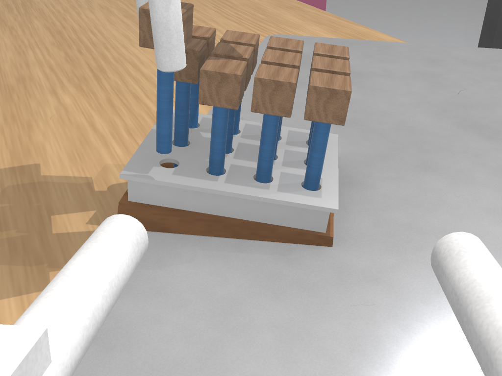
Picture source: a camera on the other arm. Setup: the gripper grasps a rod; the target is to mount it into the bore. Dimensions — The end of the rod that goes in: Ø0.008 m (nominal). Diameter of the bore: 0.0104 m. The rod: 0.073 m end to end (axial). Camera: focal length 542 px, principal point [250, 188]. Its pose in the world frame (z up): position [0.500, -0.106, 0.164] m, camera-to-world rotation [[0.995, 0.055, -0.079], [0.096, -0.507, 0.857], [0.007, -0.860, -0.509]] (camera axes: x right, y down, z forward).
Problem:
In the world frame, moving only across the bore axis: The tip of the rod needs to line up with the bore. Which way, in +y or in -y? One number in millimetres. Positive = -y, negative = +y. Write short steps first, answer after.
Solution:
Move right ≈ 2.9 mm, along [0.97, 0.22, -0.09]
Move away from the camera ≈ 0.4 mm, along [-0.21, 0.98, 0.02]
y: 2.9 × 0.22 + 0.4 × 0.98 = 1.0 mm
Answer: -1.0
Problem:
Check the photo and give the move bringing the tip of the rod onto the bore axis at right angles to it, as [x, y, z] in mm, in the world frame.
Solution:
[2.7, 1.1, -0.3]
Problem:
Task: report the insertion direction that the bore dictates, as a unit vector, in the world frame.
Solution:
[-0.10, 0.00, -1.00]
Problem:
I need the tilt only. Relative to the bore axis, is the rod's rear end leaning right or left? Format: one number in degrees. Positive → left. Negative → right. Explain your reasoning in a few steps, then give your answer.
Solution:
Tip at [163, 150]
30 mm back along its center line: [165, 96]
If it were straight, that would be at [165, 95]
The difference has a component of 0.0 px right
At about 2.09 px/mm, that's 0.0 / 2.09 = 0.0 mm
Its rear end leans asin(0.0 / 30) = 0° that way
Answer: 0
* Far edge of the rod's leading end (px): [164, 146]
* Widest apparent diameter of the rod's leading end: 16 px
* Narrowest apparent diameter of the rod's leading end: 7 px
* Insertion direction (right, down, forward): [-0.10, 0.85, 0.52]
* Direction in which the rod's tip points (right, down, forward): [-0.10, 0.84, 0.53]
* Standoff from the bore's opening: 7.8 mm
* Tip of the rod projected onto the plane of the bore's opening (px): [163, 163]
